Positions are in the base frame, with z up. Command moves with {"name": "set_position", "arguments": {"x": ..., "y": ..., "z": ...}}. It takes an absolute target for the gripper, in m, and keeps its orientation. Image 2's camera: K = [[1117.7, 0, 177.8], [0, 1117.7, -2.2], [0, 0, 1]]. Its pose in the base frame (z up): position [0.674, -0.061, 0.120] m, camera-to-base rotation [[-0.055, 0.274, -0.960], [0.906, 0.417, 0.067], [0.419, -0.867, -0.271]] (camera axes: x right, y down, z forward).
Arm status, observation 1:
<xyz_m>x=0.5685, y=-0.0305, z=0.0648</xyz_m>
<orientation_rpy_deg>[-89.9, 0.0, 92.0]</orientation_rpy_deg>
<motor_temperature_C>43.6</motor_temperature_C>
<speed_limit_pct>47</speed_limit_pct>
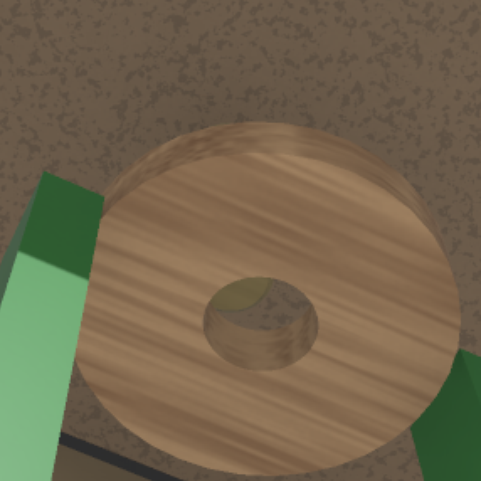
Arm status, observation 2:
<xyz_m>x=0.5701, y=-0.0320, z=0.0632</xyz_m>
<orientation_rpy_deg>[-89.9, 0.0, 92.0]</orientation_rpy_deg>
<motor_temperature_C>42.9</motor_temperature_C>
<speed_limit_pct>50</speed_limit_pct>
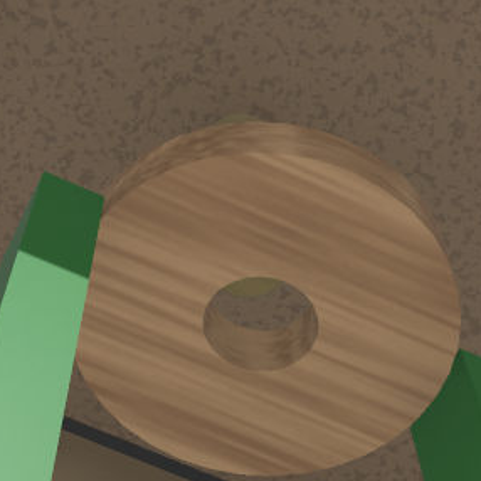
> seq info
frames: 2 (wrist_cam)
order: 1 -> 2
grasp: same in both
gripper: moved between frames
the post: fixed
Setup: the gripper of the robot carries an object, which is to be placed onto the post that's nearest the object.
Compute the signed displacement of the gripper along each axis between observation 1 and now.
x=0.0016, y=-0.0015, z=-0.0016
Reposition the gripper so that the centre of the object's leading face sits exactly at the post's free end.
{"name": "set_position", "arguments": {"x": 0.5652, "y": -0.0332, "z": 0.0626}}
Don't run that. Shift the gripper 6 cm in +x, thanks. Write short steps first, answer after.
Now at x=0.5701, y=-0.0320, z=0.0632
Move by x=0.0600, y=0.0000, z=0.0000
x: 0.5701 + 0.0600 = 0.6301
y: -0.0320 + 0.0000 = -0.0320
z: 0.0632 + 0.0000 = 0.0632
=> {"name": "set_position", "arguments": {"x": 0.6301, "y": -0.0320, "z": 0.0632}}
